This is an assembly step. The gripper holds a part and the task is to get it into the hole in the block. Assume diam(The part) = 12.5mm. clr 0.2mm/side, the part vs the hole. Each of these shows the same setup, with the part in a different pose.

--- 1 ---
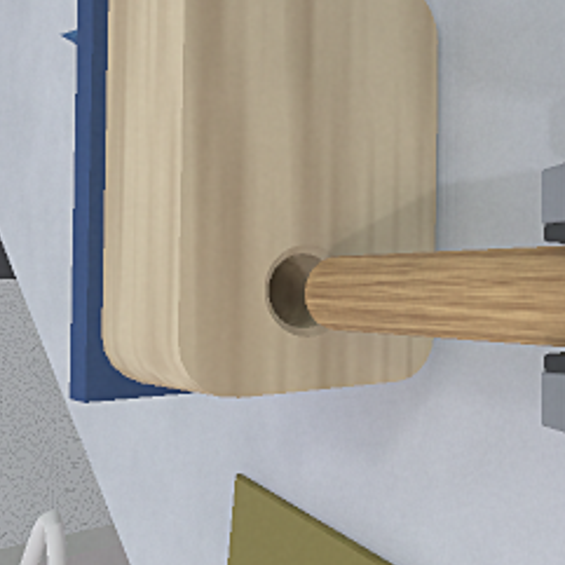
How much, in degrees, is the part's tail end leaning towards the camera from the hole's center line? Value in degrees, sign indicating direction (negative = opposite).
1.6
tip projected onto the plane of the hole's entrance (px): x=319, y=293

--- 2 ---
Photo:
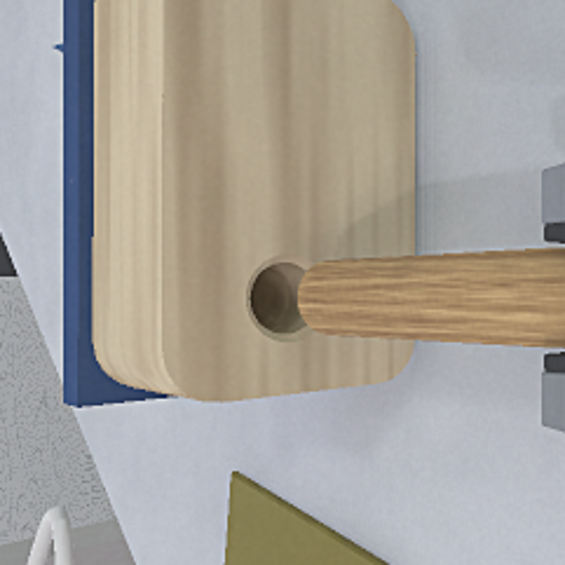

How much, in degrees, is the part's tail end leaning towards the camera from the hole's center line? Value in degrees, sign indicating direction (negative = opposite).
-0.5
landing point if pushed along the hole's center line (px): x=290, y=297
